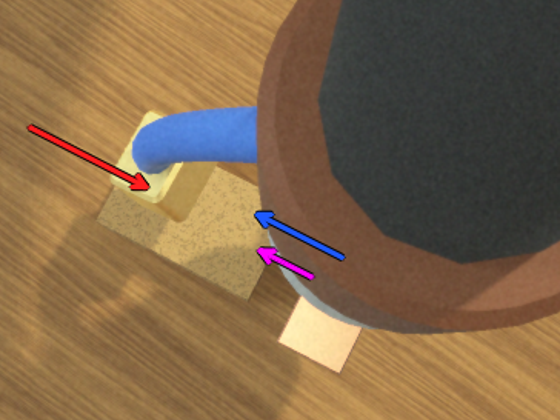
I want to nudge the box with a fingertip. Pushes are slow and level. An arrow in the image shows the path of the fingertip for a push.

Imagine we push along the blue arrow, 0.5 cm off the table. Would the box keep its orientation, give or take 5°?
No
